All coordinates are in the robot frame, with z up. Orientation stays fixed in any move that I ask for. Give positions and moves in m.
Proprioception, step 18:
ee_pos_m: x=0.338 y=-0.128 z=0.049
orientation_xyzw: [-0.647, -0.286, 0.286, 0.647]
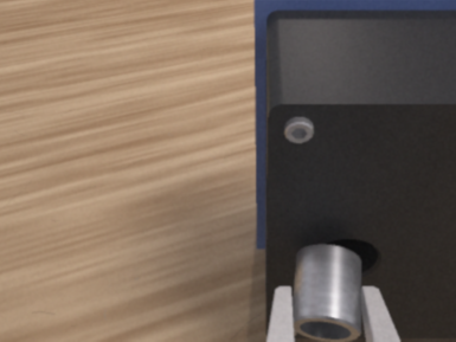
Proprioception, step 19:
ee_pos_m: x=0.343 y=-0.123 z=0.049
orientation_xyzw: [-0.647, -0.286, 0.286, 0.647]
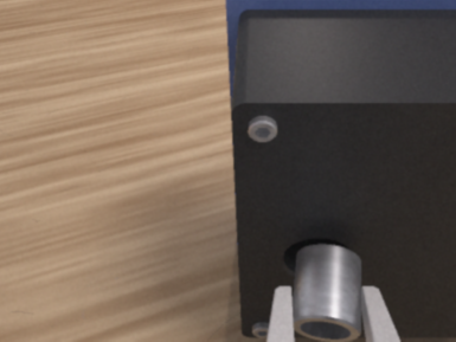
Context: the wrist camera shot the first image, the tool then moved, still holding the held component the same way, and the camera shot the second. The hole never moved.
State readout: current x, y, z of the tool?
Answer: x=0.343 y=-0.123 z=0.049
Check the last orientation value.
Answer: [-0.647, -0.286, 0.286, 0.647]
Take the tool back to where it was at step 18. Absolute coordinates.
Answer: x=0.338 y=-0.128 z=0.049
